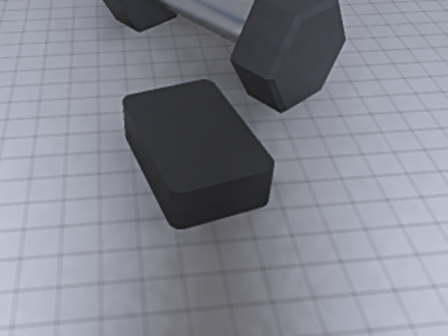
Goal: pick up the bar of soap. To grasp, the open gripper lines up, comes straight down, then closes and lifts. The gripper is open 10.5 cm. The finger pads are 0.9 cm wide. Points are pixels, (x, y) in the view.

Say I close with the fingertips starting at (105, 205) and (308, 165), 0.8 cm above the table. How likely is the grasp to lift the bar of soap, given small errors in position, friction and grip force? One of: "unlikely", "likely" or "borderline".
likely
